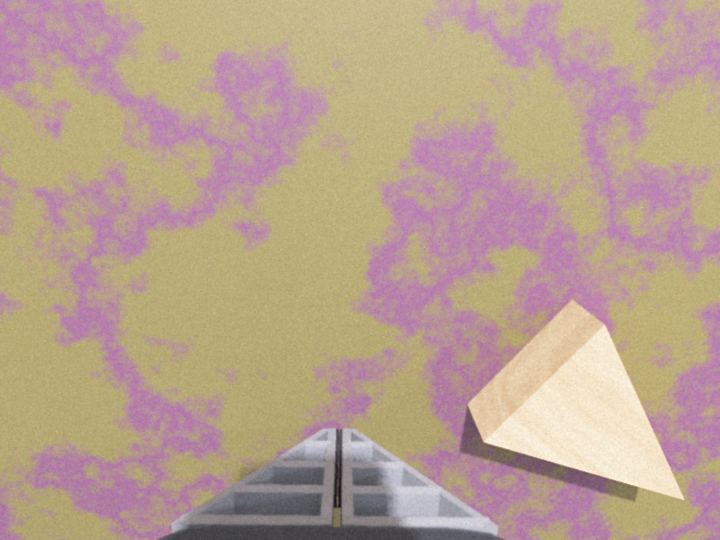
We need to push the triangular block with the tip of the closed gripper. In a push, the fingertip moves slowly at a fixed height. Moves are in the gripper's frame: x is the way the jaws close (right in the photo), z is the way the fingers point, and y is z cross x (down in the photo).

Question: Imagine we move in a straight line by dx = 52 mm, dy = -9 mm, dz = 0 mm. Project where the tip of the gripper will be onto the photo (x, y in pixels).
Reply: (508, 419)

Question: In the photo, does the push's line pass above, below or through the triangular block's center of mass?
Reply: Through it

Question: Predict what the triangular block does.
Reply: It slides along with almost no turn.

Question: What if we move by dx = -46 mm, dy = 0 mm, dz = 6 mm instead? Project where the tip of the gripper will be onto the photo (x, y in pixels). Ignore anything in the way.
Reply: (195, 428)
